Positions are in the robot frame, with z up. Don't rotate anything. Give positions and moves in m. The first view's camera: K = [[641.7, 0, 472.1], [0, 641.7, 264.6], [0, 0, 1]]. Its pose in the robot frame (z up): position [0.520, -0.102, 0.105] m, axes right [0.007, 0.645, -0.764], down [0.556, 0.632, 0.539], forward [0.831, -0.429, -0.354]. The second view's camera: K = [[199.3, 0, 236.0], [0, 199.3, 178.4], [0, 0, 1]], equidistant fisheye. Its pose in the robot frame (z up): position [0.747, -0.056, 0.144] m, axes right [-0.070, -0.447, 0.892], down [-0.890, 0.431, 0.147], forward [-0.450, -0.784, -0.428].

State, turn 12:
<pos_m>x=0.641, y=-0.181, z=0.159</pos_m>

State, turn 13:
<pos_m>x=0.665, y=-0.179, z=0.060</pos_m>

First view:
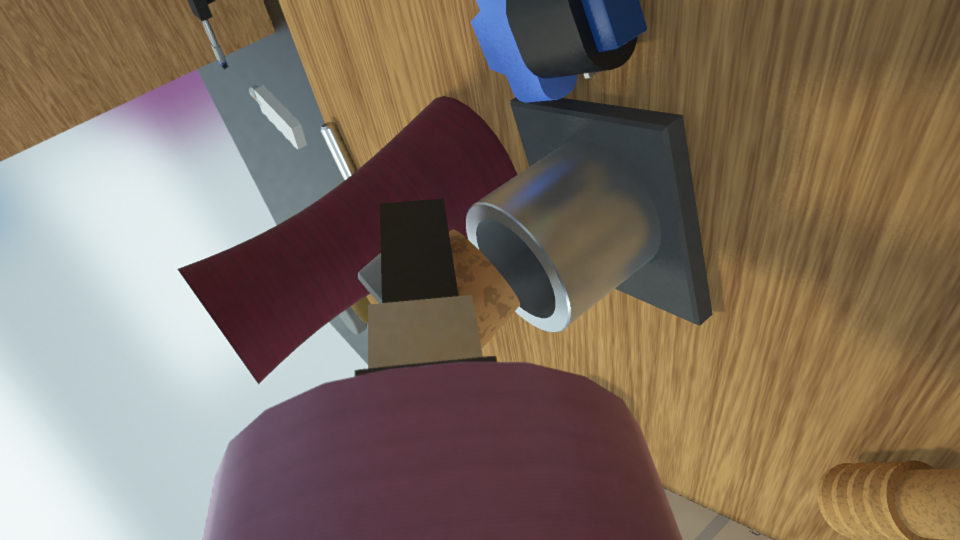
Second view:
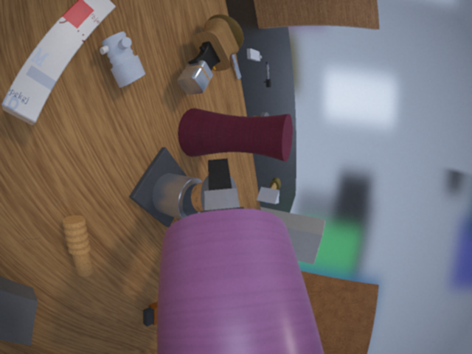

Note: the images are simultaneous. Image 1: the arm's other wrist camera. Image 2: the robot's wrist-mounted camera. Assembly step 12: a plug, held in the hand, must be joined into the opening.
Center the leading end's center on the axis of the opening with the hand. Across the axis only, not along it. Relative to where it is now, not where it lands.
x=-0.001, y=0.006, z=0.000
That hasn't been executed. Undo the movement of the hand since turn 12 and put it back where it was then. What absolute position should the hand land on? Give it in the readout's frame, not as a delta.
x=0.641, y=-0.181, z=0.159
